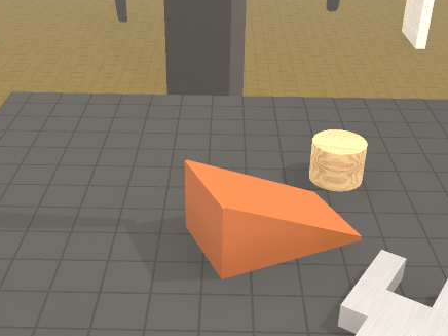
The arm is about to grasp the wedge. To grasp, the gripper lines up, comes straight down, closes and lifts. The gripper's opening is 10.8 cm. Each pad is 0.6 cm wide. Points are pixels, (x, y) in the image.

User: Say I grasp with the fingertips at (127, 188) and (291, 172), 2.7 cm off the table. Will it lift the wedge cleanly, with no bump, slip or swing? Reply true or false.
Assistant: false
